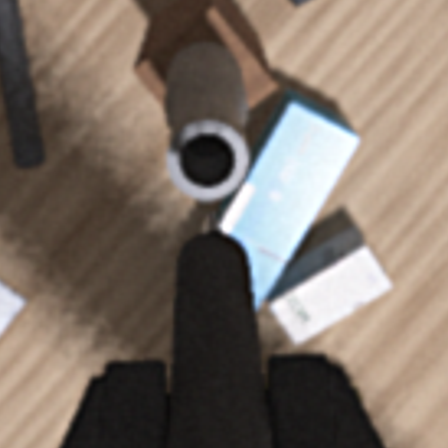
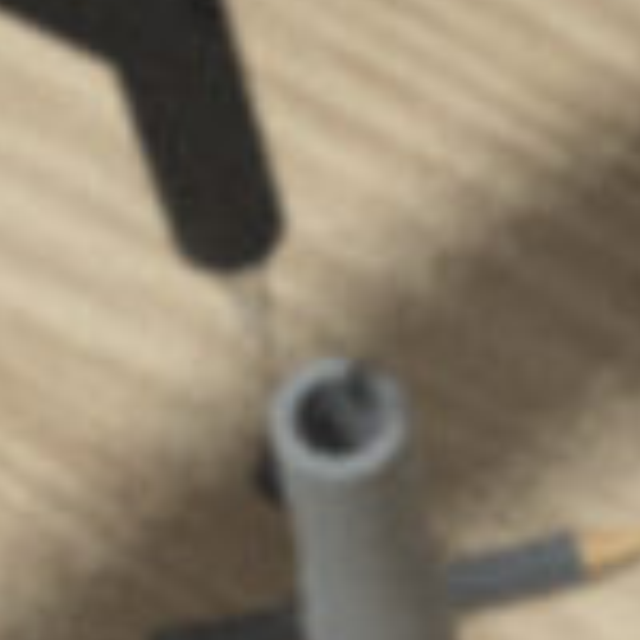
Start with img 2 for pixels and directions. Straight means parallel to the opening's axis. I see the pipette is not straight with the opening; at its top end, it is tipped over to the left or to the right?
It is tipped to the left.
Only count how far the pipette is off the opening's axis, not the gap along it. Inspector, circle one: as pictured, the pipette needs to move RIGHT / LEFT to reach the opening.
Right
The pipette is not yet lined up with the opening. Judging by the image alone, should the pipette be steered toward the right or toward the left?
Toward the right
